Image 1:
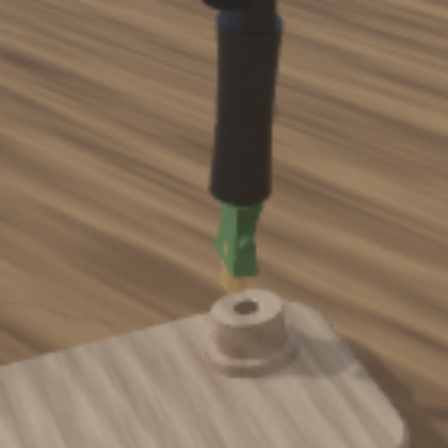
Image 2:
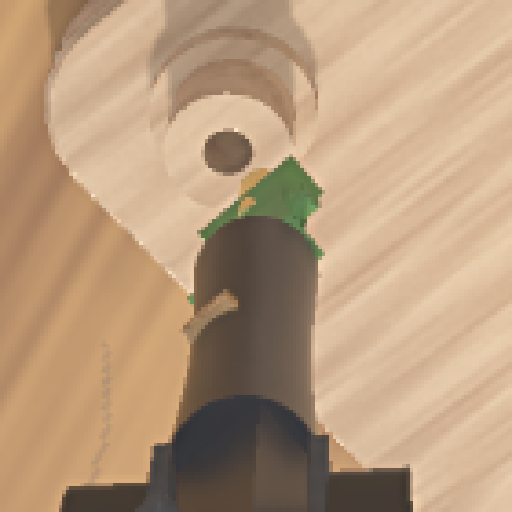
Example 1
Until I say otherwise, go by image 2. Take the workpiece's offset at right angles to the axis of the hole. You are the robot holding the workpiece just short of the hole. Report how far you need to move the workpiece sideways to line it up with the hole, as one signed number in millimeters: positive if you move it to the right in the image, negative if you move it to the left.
-3 mm

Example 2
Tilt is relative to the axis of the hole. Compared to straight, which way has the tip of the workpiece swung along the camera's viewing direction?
Away from the camera

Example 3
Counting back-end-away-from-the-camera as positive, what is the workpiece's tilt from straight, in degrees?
-11.0 degrees
